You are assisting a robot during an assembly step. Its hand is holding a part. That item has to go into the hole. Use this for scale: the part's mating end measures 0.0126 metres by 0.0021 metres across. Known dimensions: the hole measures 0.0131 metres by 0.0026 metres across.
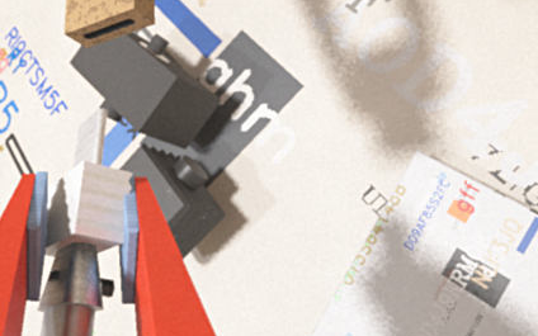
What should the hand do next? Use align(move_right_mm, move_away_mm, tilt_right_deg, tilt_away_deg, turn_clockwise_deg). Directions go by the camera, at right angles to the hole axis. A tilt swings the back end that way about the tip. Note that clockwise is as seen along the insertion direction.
align(2.9, -6.1, 5, 3, 30)

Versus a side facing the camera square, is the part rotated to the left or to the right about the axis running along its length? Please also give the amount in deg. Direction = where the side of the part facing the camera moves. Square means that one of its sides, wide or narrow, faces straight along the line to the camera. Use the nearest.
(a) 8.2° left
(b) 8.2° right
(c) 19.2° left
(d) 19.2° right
d

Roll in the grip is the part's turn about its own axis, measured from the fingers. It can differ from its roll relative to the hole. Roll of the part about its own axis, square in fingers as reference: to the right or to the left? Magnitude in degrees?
Right, 20.8°
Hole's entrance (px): [108, 29]
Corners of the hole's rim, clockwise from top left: [81, 35], [130, 17], [137, 23], [88, 40]
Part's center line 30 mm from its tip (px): [73, 275]
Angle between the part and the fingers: 39.7°
